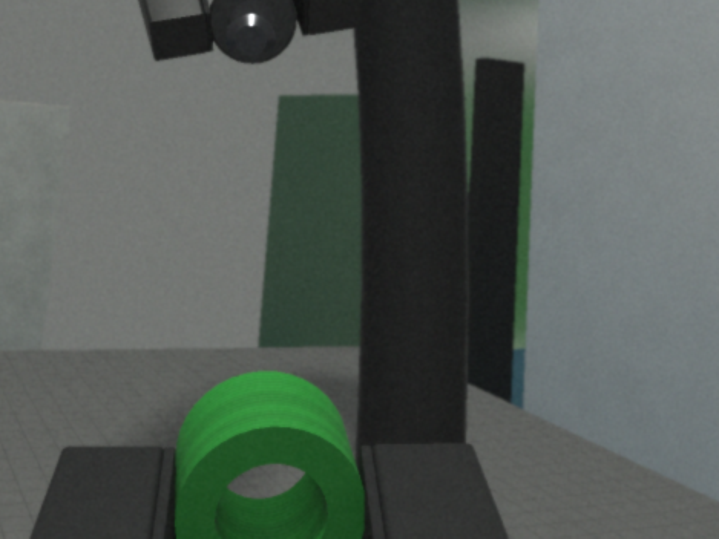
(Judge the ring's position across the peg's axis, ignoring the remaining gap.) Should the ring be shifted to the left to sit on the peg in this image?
Yes

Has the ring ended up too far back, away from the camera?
Yes

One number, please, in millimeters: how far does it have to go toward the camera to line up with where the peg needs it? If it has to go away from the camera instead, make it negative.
+30.7 mm

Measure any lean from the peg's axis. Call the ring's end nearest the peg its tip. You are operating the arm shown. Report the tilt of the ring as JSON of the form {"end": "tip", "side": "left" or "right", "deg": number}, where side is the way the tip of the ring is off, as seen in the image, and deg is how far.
{"end": "tip", "side": "left", "deg": 5}

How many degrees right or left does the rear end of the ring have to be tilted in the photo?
5° left.
